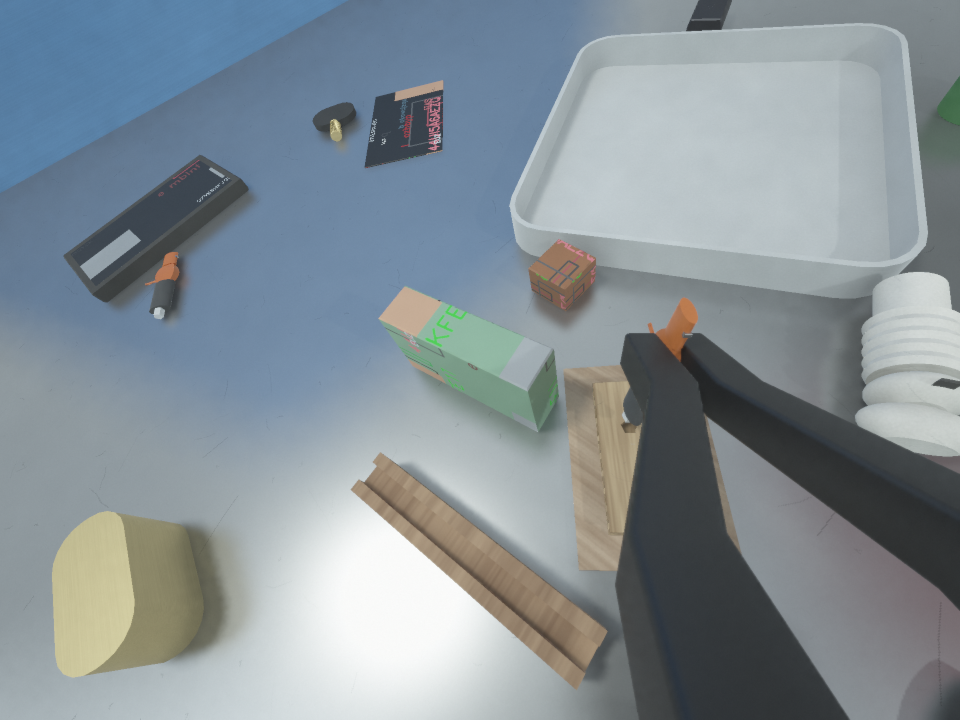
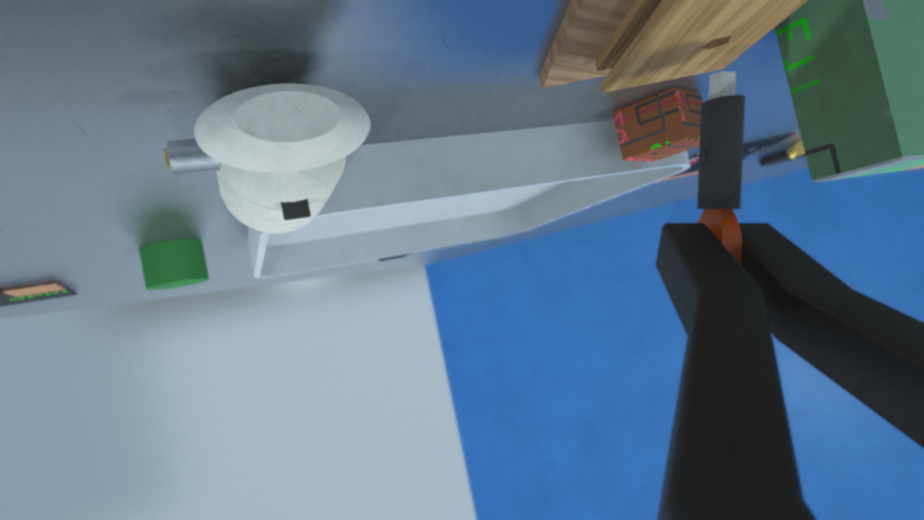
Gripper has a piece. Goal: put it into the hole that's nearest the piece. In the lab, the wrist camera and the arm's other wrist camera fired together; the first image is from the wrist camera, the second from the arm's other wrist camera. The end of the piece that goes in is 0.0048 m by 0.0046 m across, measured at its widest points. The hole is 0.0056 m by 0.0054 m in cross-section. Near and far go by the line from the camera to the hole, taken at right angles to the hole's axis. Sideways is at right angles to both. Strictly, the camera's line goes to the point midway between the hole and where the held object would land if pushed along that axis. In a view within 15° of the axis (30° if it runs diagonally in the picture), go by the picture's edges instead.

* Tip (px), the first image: (628, 417)
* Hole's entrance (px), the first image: (629, 426)
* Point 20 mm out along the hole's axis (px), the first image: (635, 404)
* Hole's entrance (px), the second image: (716, 43)
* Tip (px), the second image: (723, 73)
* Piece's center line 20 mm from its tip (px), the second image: (719, 176)
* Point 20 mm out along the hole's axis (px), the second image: (740, 141)
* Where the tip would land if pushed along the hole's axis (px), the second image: (716, 45)
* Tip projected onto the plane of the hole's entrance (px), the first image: (627, 423)
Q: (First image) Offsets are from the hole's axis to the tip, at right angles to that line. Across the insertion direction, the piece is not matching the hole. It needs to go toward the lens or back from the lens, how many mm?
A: Toward the lens, 0.9 mm.
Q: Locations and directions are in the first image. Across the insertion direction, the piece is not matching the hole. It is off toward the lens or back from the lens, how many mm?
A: Back from the lens, 0.9 mm.
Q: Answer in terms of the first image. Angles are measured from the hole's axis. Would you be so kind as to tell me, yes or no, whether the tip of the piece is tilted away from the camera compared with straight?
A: No
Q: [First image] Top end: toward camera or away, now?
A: away
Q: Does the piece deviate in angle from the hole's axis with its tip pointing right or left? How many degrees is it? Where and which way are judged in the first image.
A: Left, 7 degrees
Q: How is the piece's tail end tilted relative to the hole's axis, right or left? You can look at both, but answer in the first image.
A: Right
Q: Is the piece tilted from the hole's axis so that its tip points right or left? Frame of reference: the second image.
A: Right
